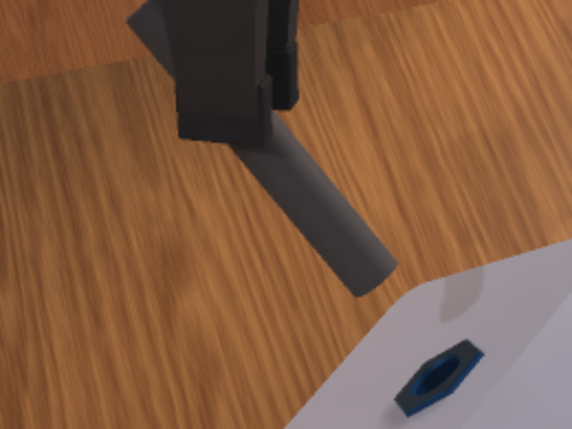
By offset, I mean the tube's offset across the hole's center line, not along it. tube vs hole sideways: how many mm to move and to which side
3.4 mm, left

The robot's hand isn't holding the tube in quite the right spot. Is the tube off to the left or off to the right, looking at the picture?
It's off to the right.

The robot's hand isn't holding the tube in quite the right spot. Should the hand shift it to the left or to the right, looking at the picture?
It should shift it to the left.
